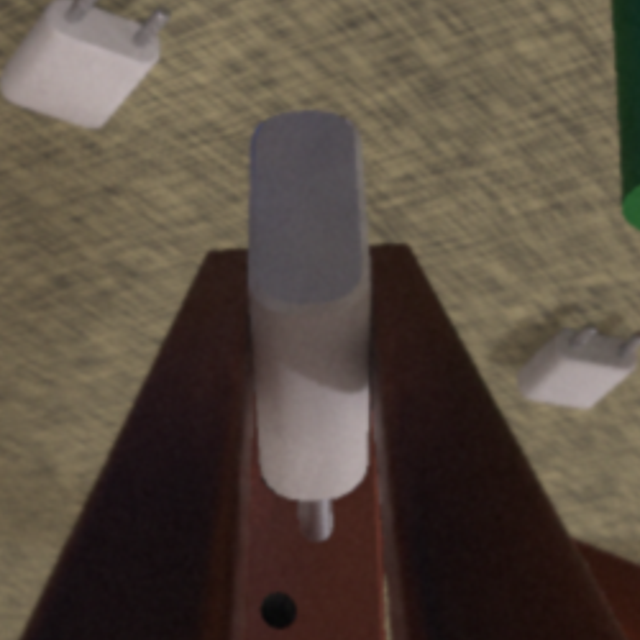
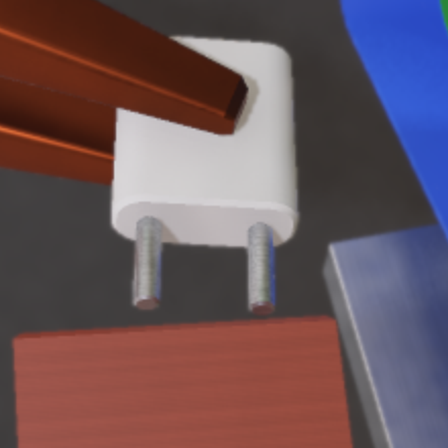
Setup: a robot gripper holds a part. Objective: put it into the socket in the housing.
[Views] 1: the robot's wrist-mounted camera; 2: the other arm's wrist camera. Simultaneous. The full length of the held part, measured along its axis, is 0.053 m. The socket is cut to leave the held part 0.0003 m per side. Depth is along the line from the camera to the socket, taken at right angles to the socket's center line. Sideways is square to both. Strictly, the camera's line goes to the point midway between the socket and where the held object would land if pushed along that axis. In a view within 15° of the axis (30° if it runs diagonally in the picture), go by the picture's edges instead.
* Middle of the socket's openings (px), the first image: (279, 540)
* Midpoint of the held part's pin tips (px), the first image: (314, 466)
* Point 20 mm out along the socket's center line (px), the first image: (310, 473)
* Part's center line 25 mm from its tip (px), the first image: (311, 354)
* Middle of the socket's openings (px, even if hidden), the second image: (154, 349)
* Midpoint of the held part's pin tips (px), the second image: (204, 307)
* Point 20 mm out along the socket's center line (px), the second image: (145, 235)
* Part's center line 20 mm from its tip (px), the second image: (204, 207)
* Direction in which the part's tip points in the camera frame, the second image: [0.00, 0.87, -0.50]
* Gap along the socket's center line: 5 mm
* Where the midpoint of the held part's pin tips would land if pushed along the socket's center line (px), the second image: (207, 339)
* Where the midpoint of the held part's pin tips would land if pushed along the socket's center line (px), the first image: (305, 484)

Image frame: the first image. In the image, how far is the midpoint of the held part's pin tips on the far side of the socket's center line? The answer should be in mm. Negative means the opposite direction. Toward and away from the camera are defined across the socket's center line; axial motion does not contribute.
9

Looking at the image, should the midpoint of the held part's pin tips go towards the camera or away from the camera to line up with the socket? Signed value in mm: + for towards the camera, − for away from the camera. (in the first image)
9

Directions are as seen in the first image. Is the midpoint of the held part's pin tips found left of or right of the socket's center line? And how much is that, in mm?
0 mm

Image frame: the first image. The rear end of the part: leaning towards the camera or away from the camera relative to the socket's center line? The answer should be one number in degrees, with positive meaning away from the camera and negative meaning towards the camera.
1
